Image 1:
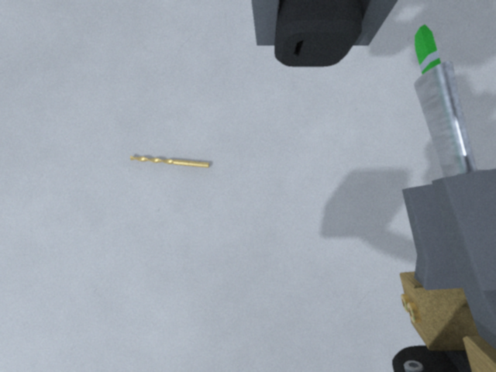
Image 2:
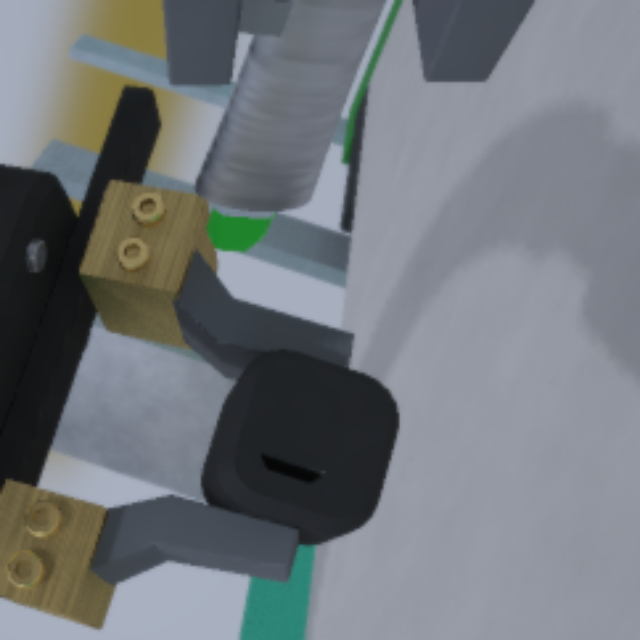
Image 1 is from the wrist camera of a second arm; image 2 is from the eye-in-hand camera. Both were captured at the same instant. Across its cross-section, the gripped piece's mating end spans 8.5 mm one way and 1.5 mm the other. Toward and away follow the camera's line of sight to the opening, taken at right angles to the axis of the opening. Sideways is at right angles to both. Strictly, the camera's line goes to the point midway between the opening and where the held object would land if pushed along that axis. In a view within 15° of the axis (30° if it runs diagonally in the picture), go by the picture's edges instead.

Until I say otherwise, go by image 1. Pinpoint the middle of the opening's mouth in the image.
(298, 48)
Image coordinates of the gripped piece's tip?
(419, 30)
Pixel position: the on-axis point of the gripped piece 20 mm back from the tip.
(441, 110)
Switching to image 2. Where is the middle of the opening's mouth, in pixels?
(291, 469)
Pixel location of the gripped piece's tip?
(231, 248)
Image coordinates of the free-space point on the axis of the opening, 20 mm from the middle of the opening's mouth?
(335, 435)
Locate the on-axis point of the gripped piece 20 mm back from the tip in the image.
(273, 139)
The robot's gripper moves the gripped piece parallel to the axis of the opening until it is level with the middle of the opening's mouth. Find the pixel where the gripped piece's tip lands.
(224, 266)
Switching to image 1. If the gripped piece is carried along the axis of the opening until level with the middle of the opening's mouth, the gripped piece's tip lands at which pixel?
(418, 8)
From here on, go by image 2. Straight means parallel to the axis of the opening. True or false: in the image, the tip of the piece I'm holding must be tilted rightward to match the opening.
True
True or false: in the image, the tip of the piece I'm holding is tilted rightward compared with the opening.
False
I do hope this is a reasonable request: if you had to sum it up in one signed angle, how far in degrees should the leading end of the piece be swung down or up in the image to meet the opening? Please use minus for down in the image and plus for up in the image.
+13°
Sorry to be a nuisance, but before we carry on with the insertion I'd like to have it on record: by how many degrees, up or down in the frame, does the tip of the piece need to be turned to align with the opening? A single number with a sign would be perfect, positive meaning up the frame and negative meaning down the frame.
+13°
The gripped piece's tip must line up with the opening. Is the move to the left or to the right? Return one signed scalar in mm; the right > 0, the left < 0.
8.9
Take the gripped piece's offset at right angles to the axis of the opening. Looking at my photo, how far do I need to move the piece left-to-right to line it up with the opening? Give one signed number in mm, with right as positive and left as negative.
+8.9 mm
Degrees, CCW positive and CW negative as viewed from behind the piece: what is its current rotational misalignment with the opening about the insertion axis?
18°
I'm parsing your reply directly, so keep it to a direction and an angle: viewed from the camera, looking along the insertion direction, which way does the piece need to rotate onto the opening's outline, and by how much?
clockwise 18°
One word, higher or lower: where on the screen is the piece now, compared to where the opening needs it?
higher
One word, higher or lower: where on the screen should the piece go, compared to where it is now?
lower
